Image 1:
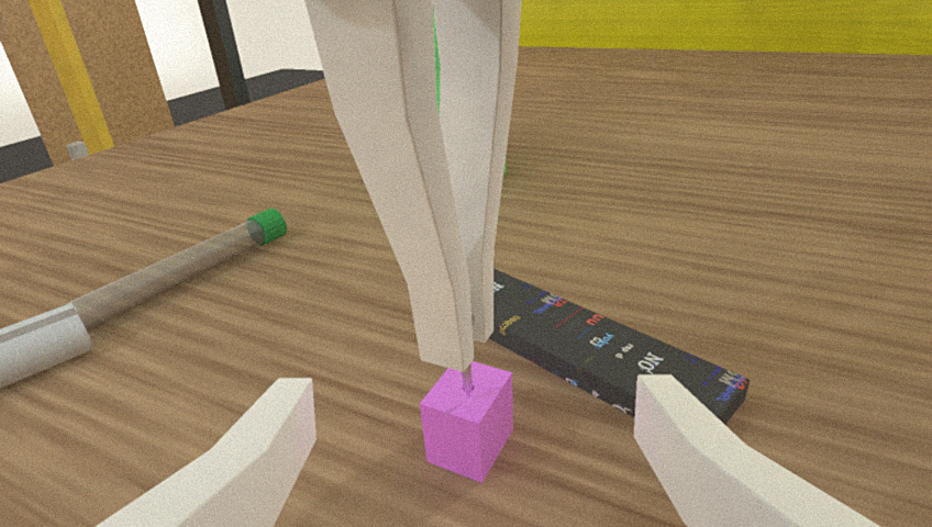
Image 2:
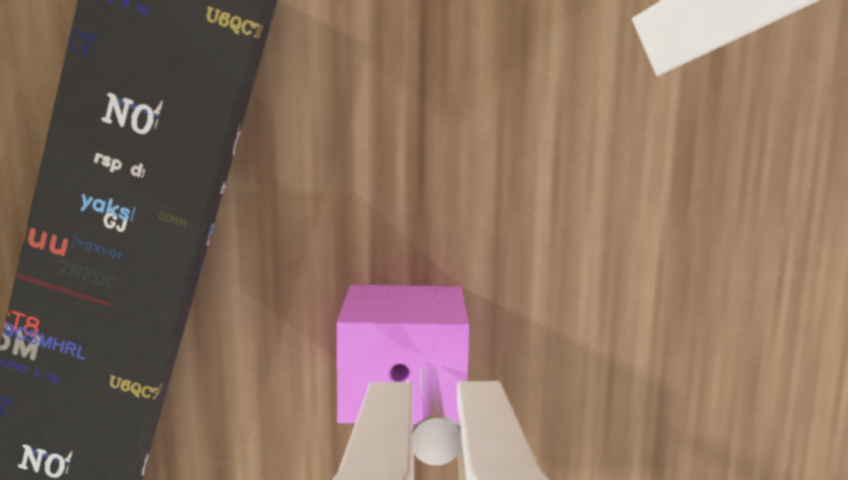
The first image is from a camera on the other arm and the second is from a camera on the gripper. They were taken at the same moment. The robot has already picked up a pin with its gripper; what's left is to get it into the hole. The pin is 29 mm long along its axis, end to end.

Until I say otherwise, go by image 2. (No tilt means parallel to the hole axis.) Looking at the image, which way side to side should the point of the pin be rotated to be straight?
Right
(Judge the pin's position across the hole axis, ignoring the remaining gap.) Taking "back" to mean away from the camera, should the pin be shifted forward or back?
back
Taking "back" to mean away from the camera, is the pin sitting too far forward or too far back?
too far forward
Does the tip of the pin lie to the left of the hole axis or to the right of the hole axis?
right
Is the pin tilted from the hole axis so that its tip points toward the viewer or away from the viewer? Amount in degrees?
toward, 0.2°
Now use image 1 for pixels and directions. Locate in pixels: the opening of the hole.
(468, 386)
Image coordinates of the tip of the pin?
(468, 396)
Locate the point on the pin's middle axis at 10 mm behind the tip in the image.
(466, 371)
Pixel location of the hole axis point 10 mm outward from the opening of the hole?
(466, 361)
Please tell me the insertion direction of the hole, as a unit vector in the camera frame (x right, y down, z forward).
[0.05, 0.87, 0.49]
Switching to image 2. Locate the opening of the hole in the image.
(399, 373)
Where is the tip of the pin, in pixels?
(427, 362)
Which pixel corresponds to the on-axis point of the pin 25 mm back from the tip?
(435, 428)
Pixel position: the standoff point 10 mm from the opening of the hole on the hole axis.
(398, 397)
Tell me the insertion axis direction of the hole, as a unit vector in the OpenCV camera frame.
[-0.01, -0.21, 0.98]
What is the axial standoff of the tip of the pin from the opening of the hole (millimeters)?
1 mm
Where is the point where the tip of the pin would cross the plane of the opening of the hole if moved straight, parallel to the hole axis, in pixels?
(427, 360)
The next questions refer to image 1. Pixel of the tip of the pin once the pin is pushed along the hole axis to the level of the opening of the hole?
(468, 400)
